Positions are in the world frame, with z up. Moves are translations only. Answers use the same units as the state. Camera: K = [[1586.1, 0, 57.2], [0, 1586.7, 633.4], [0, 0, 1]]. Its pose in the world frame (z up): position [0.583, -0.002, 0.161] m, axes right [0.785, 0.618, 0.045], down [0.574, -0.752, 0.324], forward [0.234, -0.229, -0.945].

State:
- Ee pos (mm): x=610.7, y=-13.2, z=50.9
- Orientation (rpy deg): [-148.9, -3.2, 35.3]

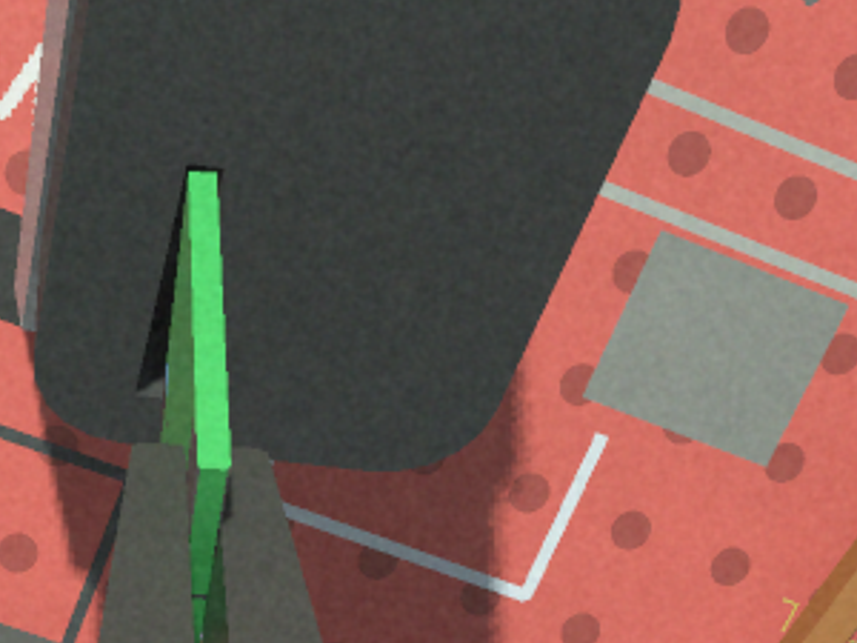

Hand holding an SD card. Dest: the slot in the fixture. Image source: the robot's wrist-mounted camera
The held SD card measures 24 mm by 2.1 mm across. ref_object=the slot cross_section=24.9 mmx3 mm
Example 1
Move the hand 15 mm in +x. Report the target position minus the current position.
x=15.0, y=0.0, z=0.0

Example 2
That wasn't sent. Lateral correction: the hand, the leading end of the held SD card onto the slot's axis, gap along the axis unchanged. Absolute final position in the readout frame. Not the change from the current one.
x=612.7, y=-16.3, z=48.6
